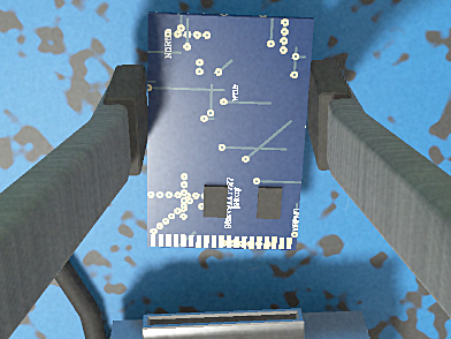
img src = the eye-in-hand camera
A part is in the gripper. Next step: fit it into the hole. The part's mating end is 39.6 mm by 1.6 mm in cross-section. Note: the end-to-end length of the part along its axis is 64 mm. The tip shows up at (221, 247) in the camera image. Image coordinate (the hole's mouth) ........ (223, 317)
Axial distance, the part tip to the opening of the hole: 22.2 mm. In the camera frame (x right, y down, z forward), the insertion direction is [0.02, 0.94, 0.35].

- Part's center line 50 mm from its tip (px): (229, 70)
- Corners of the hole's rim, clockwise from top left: (149, 317), (295, 311), (296, 317), (149, 323)
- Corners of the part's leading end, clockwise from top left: (148, 243), (295, 247), (295, 250), (147, 247)
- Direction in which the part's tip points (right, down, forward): [-0.05, 0.94, 0.35]
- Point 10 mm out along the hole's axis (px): (222, 286)
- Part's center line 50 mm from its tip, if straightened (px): (216, 70)
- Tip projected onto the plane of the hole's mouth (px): (223, 317)

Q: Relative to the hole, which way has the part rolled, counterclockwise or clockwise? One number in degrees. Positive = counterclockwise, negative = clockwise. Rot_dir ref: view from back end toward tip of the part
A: -1

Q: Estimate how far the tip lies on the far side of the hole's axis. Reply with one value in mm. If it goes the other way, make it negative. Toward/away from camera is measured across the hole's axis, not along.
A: 0.3

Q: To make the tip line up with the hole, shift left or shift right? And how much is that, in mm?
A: Left, 0.2 mm

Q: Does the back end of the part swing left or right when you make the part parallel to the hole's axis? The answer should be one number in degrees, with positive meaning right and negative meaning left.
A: -4
